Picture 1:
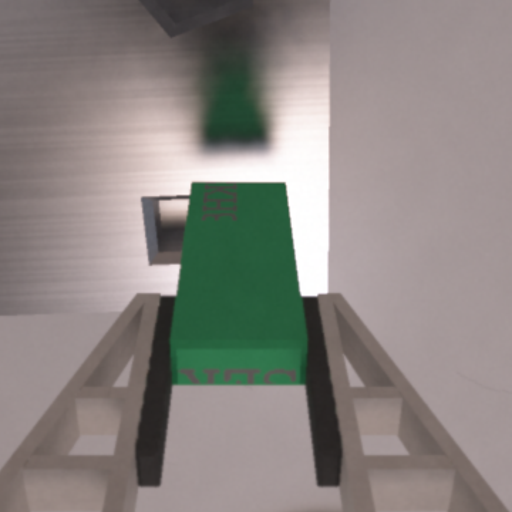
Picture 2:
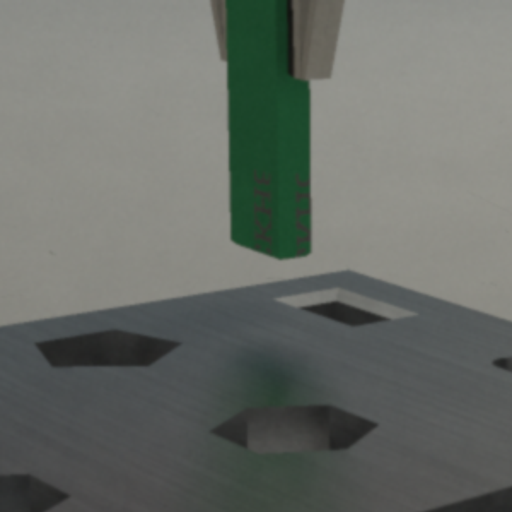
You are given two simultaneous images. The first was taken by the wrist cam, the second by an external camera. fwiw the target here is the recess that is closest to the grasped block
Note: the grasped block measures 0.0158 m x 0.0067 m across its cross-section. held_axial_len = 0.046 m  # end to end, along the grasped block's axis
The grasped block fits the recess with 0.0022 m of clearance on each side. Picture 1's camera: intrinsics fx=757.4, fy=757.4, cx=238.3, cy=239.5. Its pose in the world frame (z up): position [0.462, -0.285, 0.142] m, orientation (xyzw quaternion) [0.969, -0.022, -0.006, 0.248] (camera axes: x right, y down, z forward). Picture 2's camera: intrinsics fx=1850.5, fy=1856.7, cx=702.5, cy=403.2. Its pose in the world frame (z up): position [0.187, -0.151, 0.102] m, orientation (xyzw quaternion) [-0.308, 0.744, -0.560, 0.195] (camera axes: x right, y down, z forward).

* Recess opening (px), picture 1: x=207, y=229
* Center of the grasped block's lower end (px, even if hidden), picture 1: x=238, y=197
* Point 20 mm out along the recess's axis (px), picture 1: x=203, y=285
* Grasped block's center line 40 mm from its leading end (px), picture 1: x=238, y=337
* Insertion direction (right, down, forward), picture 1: [0.00, -0.48, 0.88]
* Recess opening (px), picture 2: x=345, y=306
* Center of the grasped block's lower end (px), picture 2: x=270, y=250
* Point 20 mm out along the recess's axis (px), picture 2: x=345, y=198
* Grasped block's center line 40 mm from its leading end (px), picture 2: x=267, y=22
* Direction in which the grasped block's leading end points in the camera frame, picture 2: [-0.05, 0.95, 0.30]
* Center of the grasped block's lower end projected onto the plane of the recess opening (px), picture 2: x=271, y=308
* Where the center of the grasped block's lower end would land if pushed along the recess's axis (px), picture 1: x=238, y=171

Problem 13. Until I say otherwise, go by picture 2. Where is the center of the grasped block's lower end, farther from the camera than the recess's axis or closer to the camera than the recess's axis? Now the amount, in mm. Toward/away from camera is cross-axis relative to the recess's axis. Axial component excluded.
Closer, 1.6 mm

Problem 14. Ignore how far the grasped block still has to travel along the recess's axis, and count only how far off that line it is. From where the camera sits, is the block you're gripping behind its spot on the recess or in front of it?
In front

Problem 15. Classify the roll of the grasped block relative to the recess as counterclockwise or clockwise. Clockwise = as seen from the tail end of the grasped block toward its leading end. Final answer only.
Clockwise

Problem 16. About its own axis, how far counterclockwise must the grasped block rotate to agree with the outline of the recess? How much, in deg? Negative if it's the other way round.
3

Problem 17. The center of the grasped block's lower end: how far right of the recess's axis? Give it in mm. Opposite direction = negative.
-13.1

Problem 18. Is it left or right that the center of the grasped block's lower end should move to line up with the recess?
Right

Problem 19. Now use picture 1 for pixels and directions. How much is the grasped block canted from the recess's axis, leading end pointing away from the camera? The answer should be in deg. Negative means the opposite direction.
0

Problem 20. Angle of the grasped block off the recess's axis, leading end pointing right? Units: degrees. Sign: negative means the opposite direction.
0
